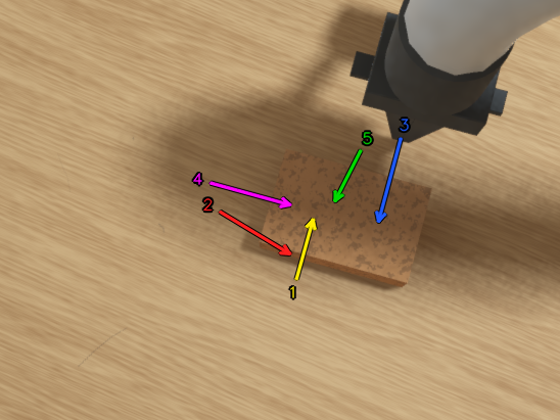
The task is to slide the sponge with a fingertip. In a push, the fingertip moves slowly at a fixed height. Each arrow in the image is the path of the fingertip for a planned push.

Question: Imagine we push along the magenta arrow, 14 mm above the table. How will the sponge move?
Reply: It slides along with almost no turn.
